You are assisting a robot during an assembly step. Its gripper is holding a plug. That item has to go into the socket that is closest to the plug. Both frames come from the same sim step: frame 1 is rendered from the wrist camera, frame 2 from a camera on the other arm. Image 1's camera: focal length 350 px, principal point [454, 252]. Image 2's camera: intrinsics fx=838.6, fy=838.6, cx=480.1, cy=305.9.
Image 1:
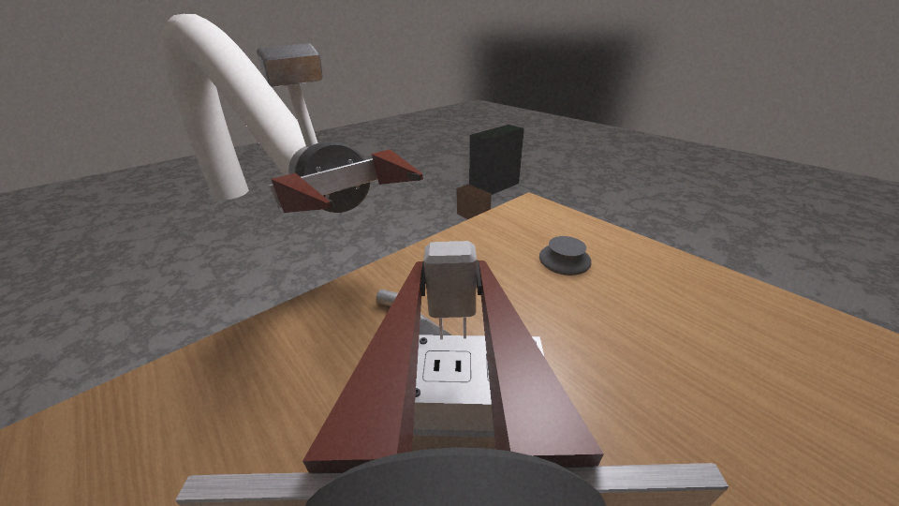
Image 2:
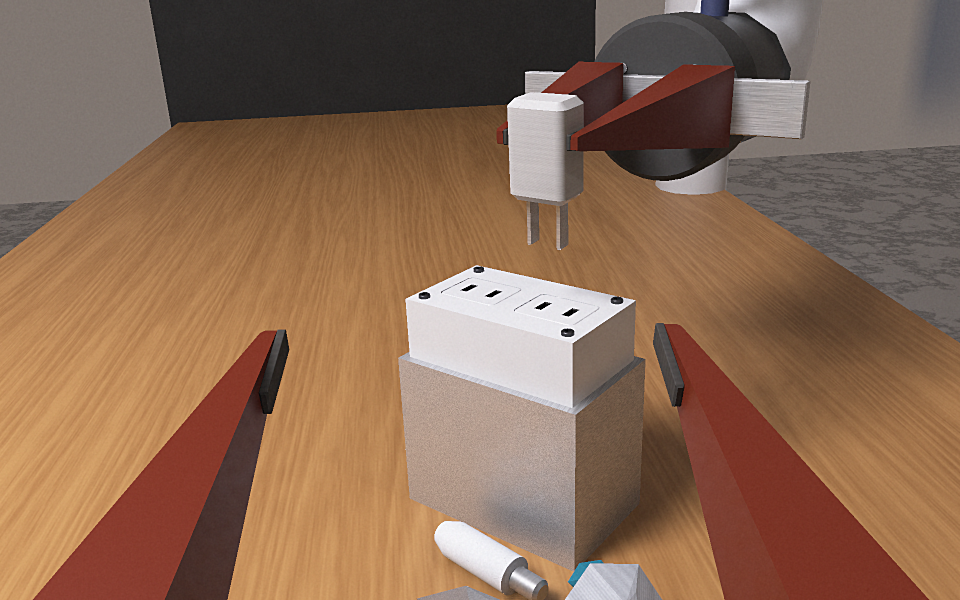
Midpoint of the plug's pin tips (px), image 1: [453, 335]
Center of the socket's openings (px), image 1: [447, 365]
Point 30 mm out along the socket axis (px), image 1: [446, 329]
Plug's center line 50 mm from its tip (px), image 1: [450, 258]
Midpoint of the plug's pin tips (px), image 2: [548, 245]
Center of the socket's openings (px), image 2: [556, 309]
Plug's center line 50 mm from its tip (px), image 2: [545, 113]
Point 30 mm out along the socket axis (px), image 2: [556, 235]
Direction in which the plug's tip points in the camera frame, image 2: [0.05, 0.91, 0.42]
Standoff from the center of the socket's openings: 25.6 mm
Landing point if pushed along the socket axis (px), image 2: [548, 307]
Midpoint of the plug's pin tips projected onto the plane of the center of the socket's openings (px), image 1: [453, 365]
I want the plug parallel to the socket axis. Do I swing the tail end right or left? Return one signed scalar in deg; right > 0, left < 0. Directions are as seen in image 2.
1
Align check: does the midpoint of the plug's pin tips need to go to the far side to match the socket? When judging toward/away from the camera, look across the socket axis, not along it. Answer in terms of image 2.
No
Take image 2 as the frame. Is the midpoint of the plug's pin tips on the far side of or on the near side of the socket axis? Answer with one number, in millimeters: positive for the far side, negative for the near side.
2.0
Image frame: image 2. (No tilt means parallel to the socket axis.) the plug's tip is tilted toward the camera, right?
no
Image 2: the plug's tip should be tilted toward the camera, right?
yes
